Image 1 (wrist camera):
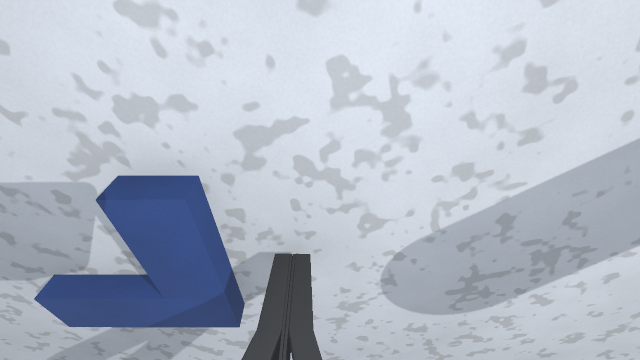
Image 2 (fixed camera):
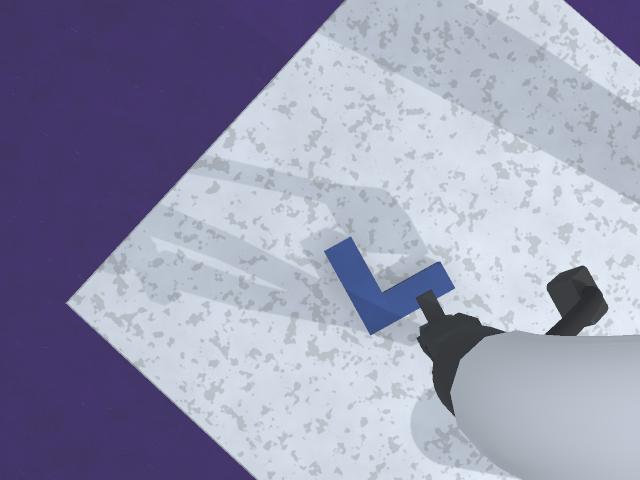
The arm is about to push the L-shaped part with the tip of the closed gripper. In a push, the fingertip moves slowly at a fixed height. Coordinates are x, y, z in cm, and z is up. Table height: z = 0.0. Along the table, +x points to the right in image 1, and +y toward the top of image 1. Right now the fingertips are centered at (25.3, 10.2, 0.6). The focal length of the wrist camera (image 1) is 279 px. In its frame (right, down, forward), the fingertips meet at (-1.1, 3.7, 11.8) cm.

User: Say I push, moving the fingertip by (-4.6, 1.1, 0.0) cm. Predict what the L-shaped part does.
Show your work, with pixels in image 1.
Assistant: The push goes from (293, 266) to (177, 249).
In image 1, it goes mostly left.
The center of mass is at (159, 281).
The push's line passes above the center of mass.
Pushing left, above the center of mass, turns it counterclockwise.
Answer: It slides, and turns counterclockwise by about 15° (seen from above).

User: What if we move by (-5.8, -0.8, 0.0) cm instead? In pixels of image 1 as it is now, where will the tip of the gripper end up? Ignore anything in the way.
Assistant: (163, 276)

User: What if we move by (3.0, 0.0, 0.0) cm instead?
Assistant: (364, 267)
